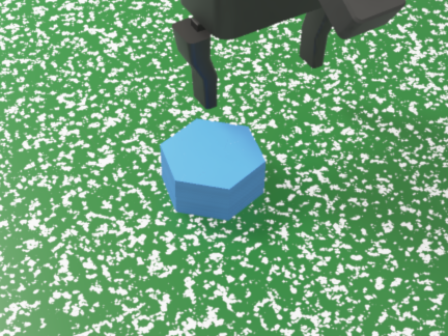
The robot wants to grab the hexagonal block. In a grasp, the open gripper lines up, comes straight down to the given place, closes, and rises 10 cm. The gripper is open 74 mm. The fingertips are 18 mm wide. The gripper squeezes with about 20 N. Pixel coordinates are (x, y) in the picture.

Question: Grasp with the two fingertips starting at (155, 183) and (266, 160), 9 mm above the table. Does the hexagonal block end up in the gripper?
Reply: Yes.
